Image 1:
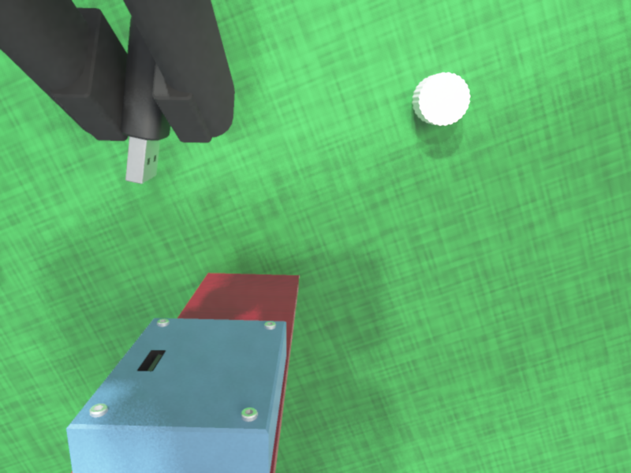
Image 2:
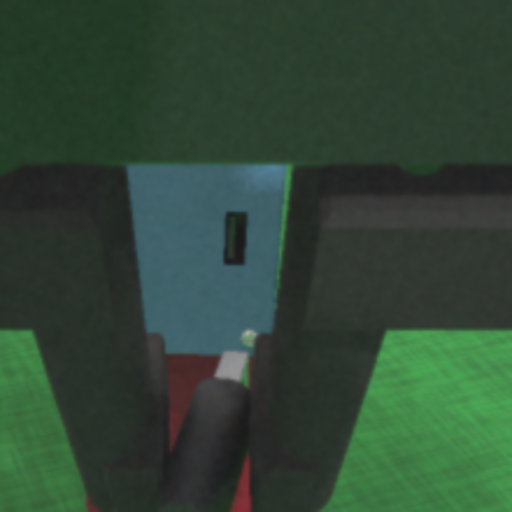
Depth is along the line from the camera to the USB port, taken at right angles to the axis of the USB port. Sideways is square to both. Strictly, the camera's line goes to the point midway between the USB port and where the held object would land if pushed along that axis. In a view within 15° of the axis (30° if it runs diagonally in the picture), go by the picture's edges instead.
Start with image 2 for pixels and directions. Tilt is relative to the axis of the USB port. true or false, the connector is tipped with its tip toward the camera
false
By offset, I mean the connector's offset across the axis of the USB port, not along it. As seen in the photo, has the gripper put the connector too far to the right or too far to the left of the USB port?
It has put it too far to the left.
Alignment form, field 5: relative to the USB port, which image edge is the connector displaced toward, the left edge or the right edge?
Left edge
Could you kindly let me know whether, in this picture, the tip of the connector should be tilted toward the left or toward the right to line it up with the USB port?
The tip should be tilted toward the left.
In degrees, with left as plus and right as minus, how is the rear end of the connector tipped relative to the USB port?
+11°
